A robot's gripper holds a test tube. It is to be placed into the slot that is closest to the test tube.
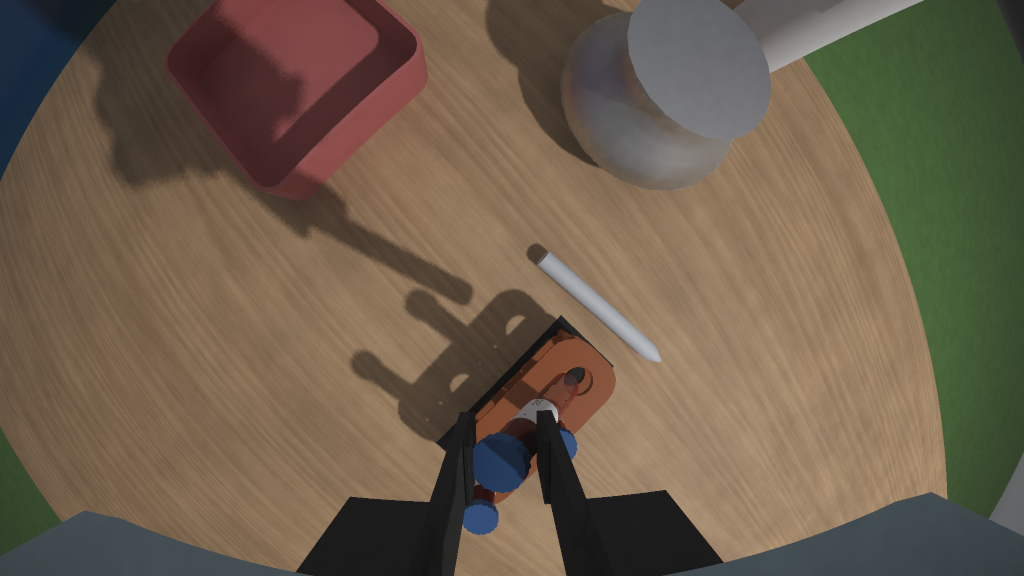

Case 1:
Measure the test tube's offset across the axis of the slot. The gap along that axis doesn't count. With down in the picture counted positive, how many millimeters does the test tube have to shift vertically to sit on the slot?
3 mm
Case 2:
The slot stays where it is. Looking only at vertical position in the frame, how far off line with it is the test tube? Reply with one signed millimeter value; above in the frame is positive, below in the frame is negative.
+3 mm
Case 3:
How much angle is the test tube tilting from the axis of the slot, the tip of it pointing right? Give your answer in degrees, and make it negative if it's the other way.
20
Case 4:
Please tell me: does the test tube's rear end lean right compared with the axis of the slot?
No
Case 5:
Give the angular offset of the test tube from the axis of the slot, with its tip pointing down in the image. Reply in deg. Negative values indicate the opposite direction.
-1
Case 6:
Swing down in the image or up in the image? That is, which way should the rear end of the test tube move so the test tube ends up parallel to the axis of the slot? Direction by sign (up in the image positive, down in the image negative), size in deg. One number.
1
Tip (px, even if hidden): (565, 386)
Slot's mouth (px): (577, 381)
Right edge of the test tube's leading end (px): (577, 386)
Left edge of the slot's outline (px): (563, 381)
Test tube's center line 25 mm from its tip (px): (552, 401)
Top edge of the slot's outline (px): (578, 367)
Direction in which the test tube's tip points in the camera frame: [0.32, -0.02, 0.95]
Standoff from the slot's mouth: 24 mm
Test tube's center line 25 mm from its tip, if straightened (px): (573, 400)
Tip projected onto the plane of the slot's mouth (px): (558, 375)
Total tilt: 20 degrees
